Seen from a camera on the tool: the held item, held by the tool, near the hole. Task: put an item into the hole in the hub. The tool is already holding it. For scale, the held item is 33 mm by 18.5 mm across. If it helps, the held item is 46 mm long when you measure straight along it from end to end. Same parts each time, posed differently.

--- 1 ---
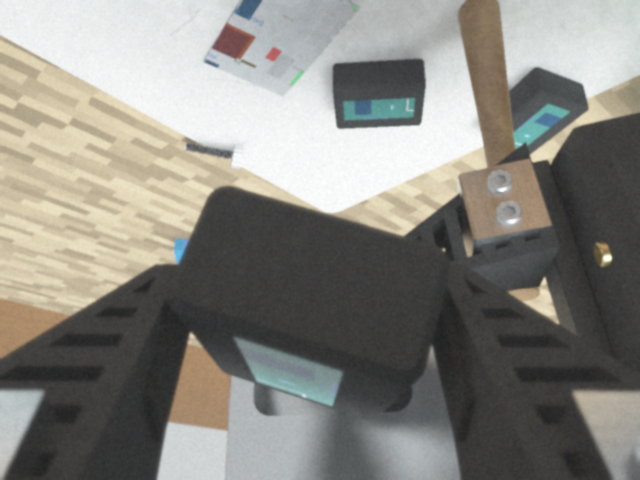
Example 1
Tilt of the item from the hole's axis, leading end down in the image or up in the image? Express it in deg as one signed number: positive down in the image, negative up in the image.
0
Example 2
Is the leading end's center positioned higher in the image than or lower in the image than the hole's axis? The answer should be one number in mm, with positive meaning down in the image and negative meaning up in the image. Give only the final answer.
0.0
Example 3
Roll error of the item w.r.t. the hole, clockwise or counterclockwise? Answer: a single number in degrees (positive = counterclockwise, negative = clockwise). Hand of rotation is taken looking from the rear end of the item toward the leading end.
-18
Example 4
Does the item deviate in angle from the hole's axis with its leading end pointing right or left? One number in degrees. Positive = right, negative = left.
-18
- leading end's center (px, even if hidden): [309, 351]
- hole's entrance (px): [329, 364]

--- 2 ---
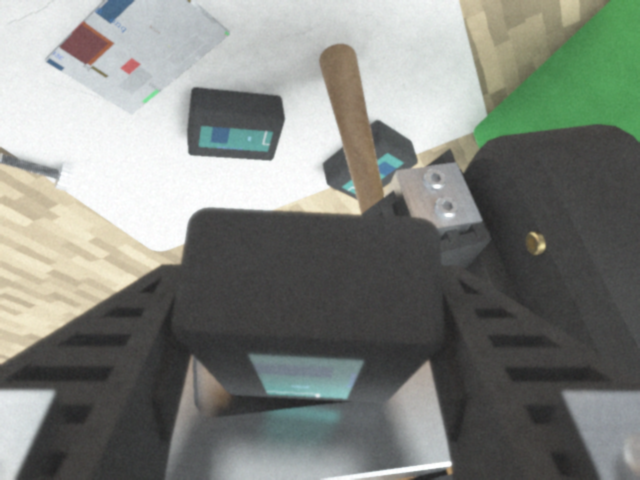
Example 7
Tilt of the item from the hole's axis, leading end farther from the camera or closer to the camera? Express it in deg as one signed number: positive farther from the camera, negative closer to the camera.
6
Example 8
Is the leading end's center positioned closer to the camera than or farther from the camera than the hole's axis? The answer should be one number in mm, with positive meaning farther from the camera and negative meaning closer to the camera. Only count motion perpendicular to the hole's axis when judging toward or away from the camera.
0.9
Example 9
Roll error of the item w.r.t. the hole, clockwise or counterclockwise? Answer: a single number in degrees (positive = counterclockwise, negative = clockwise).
-10
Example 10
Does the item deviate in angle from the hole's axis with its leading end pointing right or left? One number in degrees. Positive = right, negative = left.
3
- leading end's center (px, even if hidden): [310, 351]
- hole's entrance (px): [283, 355]

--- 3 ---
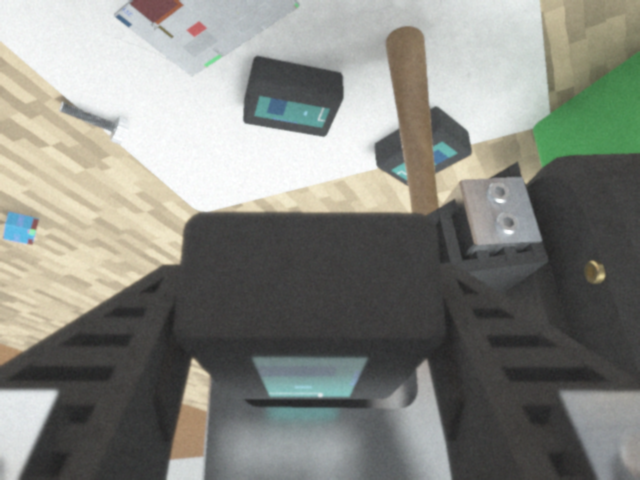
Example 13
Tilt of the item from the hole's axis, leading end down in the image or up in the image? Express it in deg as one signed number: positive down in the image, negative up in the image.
-2
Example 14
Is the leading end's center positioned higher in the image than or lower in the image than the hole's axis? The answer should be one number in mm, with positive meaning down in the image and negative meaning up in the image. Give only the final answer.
0.2
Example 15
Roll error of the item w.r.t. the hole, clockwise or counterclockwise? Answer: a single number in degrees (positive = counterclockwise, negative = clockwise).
0
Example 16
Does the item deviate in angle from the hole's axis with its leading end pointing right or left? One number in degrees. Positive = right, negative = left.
3
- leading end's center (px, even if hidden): [309, 351]
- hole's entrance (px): [329, 354]

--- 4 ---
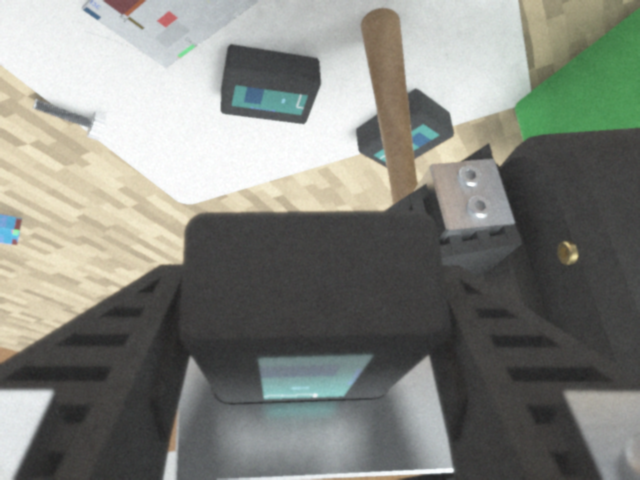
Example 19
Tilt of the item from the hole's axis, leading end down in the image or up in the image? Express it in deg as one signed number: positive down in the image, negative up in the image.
0
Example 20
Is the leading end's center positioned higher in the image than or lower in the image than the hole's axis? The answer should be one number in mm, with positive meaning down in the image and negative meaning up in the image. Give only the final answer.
1.3
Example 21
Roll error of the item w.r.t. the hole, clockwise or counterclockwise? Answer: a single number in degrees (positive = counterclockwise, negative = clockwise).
0
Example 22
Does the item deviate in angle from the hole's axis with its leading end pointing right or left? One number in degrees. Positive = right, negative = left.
0
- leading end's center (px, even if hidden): [301, 353]
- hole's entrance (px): [301, 348]

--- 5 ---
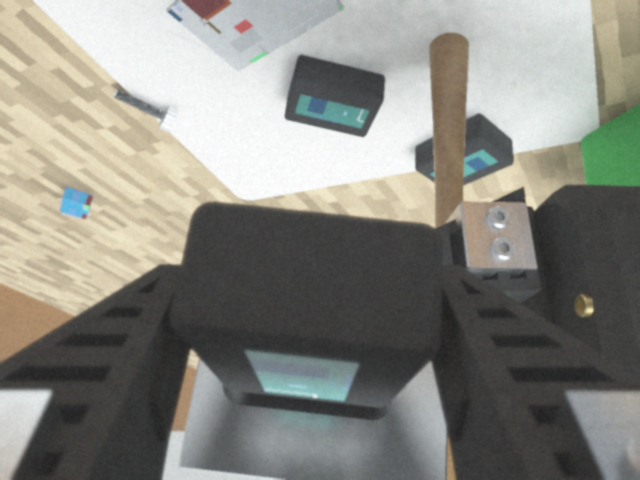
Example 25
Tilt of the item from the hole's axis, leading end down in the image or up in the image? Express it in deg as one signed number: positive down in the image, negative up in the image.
0
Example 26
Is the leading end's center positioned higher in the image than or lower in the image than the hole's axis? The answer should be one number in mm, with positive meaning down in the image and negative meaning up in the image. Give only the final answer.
0.0
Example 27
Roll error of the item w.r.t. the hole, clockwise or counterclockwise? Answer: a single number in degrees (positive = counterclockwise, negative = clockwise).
0
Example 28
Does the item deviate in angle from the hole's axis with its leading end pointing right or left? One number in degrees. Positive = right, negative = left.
0
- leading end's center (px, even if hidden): [310, 352]
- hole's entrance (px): [310, 361]

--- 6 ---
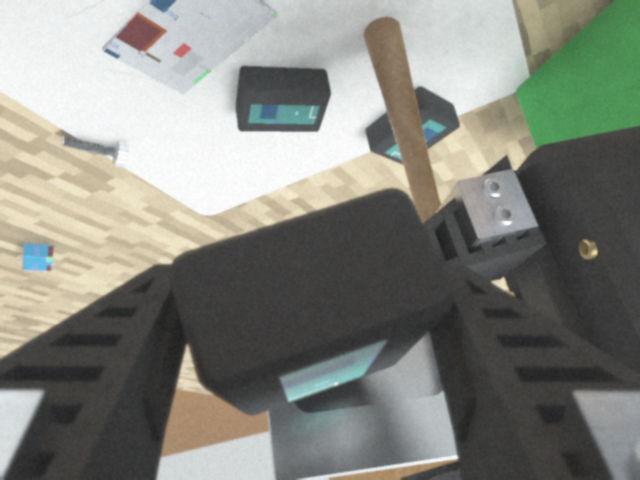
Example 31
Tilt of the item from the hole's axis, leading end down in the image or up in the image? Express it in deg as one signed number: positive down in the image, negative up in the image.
-1
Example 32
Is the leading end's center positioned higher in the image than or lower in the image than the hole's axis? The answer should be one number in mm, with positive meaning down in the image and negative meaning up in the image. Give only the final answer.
1.2
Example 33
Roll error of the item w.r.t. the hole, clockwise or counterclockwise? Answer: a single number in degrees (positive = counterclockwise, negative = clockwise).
11
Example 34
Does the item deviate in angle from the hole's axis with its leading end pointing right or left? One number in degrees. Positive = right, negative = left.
0
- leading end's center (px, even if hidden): [309, 346]
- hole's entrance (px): [365, 357]

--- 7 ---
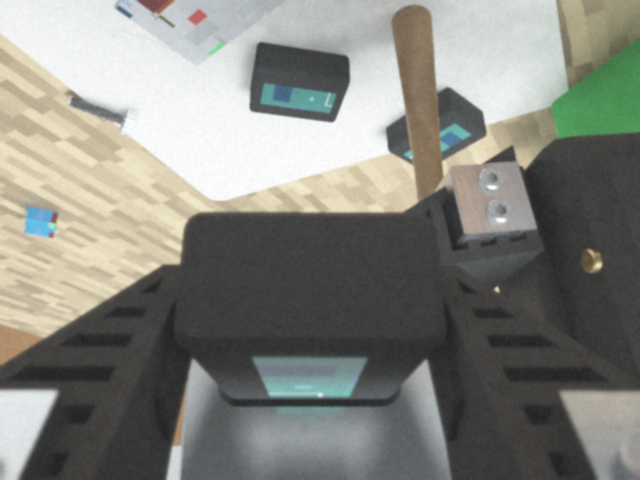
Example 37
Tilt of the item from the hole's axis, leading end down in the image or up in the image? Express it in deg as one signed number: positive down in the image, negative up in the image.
0
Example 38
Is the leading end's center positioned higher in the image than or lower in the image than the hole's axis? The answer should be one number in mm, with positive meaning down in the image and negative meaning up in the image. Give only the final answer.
0.0
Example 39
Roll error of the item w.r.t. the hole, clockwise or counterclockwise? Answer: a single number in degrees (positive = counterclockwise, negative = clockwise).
0
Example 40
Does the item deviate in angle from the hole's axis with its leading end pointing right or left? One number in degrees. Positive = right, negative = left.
0
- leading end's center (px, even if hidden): [309, 351]
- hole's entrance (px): [309, 351]

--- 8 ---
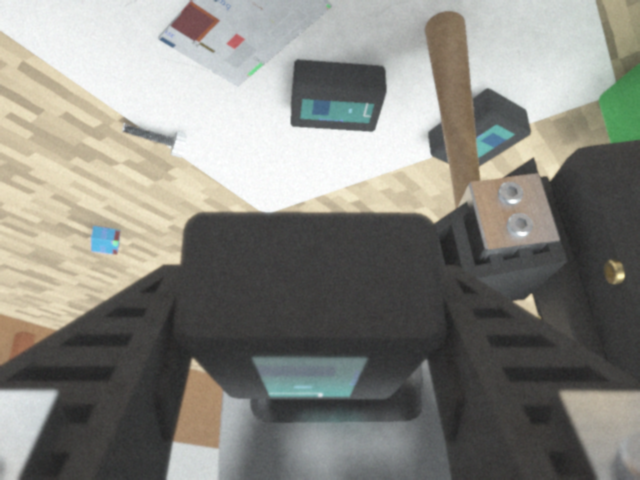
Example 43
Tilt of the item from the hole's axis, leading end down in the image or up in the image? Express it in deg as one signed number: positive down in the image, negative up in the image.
0
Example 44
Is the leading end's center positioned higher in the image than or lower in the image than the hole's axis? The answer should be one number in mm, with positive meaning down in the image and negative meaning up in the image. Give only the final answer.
-2.2
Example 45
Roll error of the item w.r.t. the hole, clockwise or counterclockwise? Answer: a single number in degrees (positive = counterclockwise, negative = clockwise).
0
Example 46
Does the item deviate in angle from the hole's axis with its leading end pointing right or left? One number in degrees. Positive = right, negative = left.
-7
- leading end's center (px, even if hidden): [309, 351]
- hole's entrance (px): [335, 369]
